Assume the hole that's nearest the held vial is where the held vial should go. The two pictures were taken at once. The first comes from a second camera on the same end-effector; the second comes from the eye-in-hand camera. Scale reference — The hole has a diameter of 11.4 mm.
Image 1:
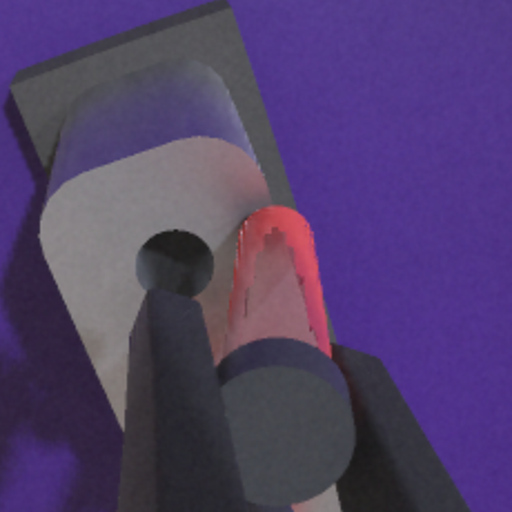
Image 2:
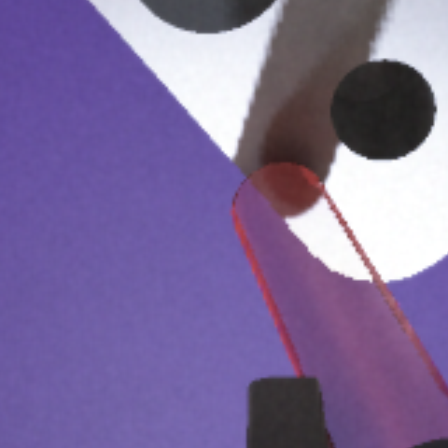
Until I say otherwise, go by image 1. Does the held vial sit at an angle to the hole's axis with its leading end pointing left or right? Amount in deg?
Right, 6 degrees

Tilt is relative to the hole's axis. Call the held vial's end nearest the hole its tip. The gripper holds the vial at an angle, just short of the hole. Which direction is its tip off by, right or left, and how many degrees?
Right, 6 degrees

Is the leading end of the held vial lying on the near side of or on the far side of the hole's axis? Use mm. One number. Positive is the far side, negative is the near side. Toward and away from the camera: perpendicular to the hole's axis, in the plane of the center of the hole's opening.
-1.8

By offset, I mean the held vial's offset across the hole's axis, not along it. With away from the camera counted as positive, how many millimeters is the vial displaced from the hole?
-1.8 mm

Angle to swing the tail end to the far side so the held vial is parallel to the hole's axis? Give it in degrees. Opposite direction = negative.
9

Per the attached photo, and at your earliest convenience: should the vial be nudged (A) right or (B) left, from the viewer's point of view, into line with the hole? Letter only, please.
B

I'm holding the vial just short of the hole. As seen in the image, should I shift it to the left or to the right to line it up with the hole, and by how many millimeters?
To the left, 14.7 mm
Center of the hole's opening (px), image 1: (174, 266)
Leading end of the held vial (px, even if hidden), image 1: (275, 240)
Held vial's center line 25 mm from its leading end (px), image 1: (276, 299)
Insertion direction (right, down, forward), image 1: [-0.03, -0.48, 0.88]
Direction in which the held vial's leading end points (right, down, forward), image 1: [0.12, -0.36, 0.93]
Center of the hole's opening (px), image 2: (383, 110)
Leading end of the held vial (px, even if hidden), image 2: (278, 204)
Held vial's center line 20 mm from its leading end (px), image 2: (322, 291)
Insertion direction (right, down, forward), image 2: [-0.03, -0.48, 0.88]
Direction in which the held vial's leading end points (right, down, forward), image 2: [-0.21, -0.53, 0.82]
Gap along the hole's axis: 3.1 mm
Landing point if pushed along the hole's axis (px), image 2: (277, 195)
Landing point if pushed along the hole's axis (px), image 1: (272, 232)

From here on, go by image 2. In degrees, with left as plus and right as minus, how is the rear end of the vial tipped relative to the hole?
-9°
